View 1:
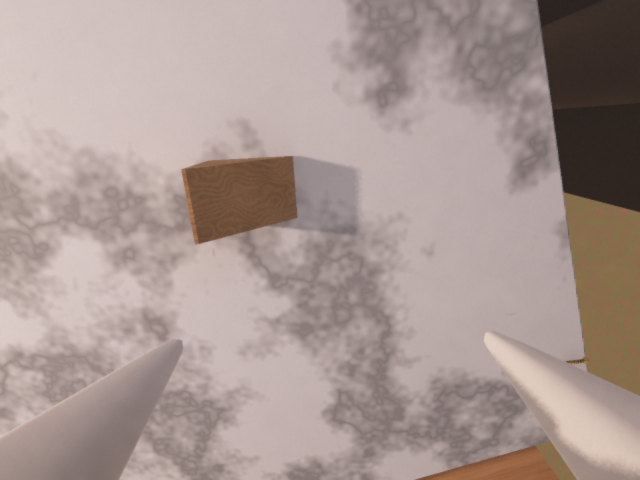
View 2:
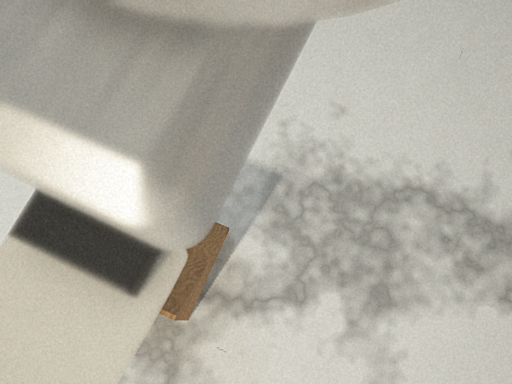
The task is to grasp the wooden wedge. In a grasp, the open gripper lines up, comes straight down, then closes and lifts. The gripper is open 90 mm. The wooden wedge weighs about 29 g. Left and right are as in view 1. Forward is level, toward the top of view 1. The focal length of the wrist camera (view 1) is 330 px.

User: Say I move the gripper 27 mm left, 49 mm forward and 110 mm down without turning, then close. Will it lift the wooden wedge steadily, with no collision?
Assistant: No
